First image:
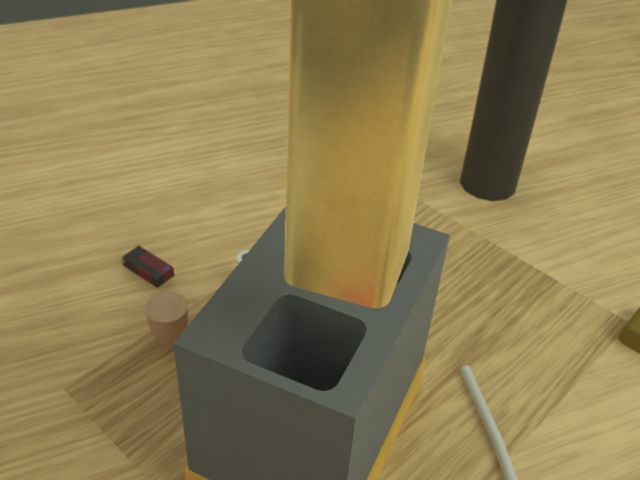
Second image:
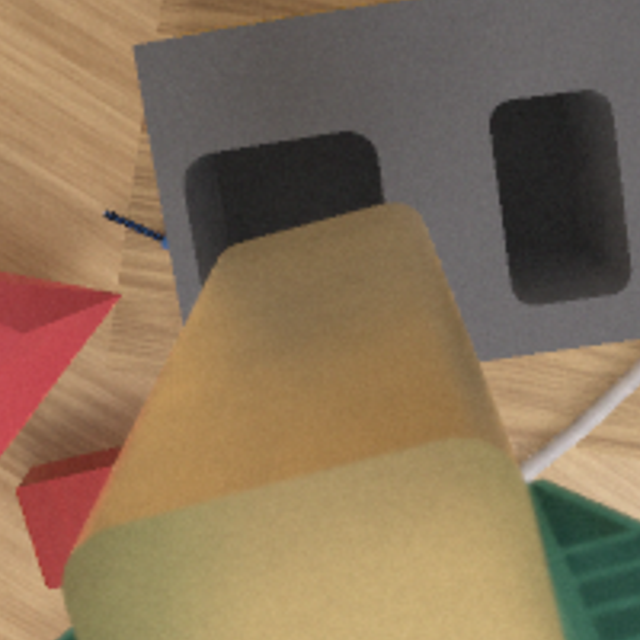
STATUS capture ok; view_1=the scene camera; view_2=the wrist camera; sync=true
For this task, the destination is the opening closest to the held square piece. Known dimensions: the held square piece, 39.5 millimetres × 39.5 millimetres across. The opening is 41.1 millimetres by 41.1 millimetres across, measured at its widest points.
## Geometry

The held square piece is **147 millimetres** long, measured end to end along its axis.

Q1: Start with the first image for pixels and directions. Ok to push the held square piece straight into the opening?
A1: Not yet. Roll the held square piece 6 degrees clockwise, as seen from its back end. Move the held square piece 13.9 mm left and 3.9 mm toward the camera. Then slide it straight in.
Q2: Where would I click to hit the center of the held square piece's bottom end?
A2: (348, 261)
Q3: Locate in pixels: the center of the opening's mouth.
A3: (305, 339)
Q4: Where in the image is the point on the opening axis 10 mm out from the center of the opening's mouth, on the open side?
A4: (306, 323)
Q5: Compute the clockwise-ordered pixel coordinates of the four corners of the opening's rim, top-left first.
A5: (283, 290), (371, 323), (331, 396), (235, 357)
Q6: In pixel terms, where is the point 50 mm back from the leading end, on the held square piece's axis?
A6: (359, 149)
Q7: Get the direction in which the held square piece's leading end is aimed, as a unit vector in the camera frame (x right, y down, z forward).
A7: [-0.05, 0.75, 0.66]
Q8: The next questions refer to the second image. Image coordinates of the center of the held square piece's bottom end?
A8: (340, 326)
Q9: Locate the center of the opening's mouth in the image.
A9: (291, 238)
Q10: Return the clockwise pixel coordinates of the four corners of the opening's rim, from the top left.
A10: (178, 158), (373, 126), (402, 317), (212, 347)
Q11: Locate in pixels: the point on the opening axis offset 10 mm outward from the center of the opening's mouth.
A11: (289, 245)
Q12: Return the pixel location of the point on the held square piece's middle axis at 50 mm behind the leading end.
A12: (339, 397)
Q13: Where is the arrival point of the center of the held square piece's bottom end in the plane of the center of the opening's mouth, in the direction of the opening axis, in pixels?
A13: (340, 285)
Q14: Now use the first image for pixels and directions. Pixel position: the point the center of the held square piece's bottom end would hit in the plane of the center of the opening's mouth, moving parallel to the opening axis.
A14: (340, 335)
